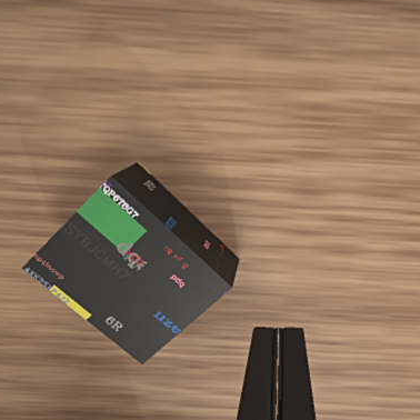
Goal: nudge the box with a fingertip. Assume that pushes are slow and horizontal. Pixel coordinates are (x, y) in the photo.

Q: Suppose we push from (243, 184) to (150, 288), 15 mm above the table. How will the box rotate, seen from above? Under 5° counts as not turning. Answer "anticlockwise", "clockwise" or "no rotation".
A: clockwise
